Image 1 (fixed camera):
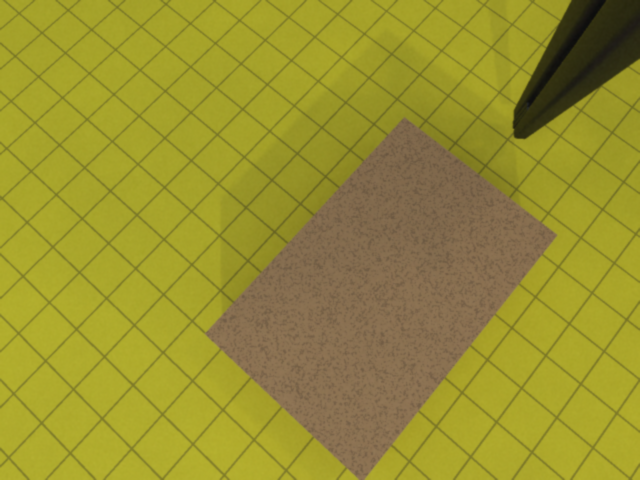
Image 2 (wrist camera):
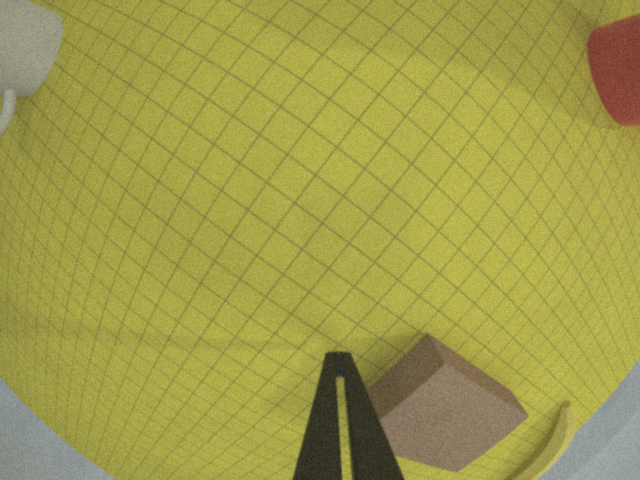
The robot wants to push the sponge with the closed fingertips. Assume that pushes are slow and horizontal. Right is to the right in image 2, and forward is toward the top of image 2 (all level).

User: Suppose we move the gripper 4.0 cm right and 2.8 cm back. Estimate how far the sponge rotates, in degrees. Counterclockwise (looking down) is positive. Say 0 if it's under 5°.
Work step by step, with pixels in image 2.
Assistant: The push goes from (338, 354) to (403, 388).
In image 2, it goes mostly right.
The center of mass is at (446, 415). Projected to the push's height, it's at (444, 411).
The push's line passes through the center of mass.
Pushing right, through the center of mass, slides it with almost no turn.
Answer: 0

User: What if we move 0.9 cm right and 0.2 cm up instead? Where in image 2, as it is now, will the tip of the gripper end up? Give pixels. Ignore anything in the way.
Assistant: (356, 356)

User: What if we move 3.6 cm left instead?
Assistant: (269, 353)

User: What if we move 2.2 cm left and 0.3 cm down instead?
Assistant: (296, 351)

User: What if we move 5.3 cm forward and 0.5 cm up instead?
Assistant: (341, 262)
